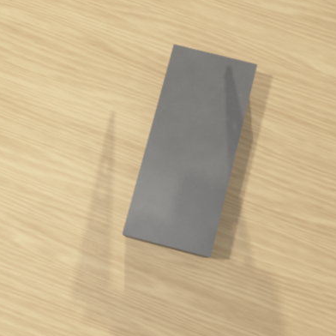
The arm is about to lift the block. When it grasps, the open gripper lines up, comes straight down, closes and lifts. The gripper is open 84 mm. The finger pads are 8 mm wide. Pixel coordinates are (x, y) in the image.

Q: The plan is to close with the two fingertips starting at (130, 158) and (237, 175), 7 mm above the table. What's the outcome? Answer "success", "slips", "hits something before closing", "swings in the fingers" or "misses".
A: success
